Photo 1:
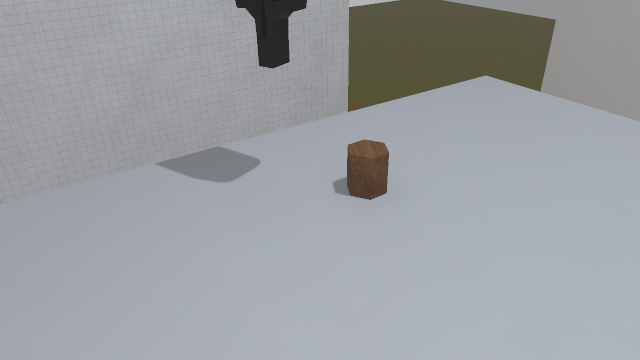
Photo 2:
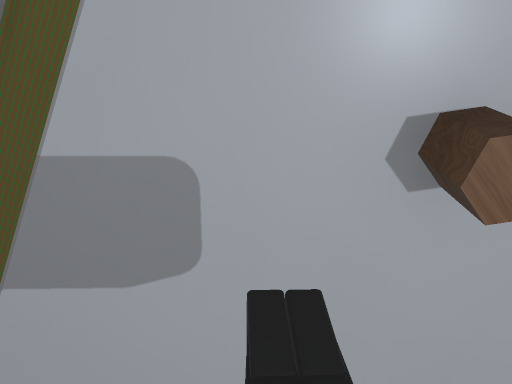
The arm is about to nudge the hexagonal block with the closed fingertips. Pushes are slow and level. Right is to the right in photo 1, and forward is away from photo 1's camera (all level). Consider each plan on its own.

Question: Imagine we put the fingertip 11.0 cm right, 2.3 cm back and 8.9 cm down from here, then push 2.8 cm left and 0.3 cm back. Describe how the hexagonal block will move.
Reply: It slides, and turns counterclockwise by about 45° (seen from above).

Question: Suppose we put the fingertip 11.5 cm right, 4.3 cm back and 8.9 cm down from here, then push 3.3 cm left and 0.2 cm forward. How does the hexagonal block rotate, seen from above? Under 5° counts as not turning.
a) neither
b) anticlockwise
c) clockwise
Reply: c

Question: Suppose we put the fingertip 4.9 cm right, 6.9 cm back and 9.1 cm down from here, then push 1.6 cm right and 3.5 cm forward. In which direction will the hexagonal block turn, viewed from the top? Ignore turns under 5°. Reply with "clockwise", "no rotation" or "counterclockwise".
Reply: clockwise

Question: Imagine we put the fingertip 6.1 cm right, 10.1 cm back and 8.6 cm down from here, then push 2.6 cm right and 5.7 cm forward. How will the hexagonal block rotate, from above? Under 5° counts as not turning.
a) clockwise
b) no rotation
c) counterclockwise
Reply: c

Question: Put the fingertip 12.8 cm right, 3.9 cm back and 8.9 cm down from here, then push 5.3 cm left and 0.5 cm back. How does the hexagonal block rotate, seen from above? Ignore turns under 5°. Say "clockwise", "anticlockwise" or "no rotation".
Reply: clockwise
